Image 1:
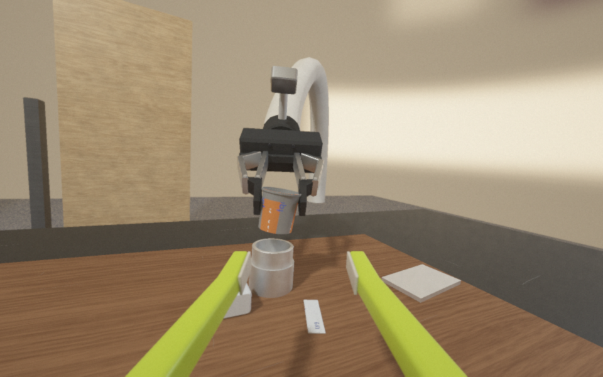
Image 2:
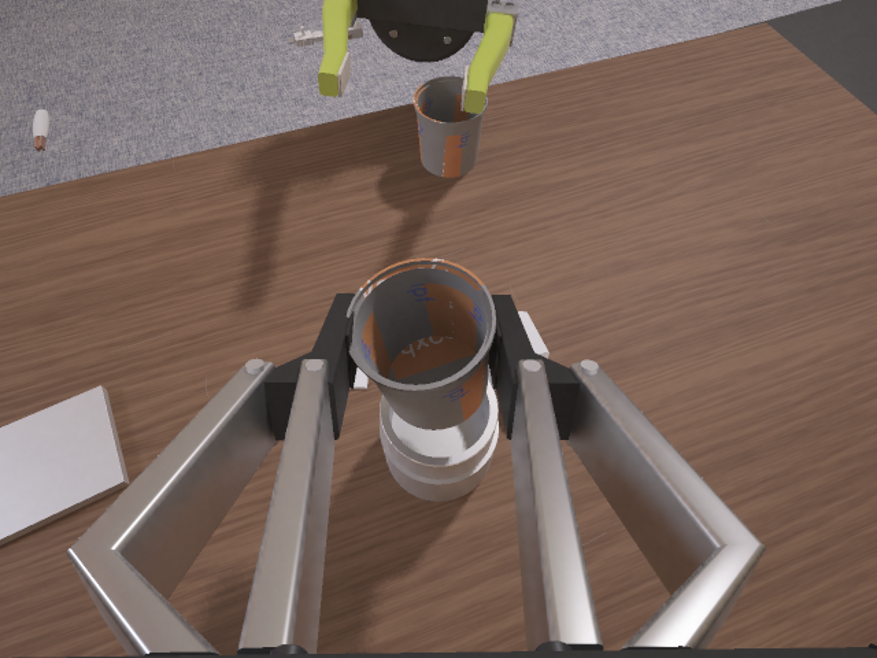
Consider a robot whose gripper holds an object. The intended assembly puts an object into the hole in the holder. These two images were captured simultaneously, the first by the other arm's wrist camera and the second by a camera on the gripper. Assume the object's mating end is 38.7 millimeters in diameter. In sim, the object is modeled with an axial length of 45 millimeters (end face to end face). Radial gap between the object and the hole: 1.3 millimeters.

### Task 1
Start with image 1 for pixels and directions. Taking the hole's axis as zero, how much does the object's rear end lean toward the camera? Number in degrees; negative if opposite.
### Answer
-1
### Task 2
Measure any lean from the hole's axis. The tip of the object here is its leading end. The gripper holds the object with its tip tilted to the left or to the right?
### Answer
The tip is tilted to the left.
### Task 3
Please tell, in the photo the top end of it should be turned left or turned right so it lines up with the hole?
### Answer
left
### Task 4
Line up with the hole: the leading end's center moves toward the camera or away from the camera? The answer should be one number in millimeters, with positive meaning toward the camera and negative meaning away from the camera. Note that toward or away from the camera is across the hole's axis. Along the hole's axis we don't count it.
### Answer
-2
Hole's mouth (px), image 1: (273, 245)
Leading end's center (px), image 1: (275, 228)
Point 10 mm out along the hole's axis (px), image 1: (273, 236)
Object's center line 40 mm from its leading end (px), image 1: (280, 194)
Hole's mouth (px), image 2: (439, 407)
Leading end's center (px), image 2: (436, 380)
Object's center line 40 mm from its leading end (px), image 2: (421, 328)
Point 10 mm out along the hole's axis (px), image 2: (439, 397)
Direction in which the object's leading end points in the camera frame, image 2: [0.11, 0.49, 0.87]
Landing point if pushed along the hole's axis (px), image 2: (436, 401)
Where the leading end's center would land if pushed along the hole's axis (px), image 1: (274, 245)
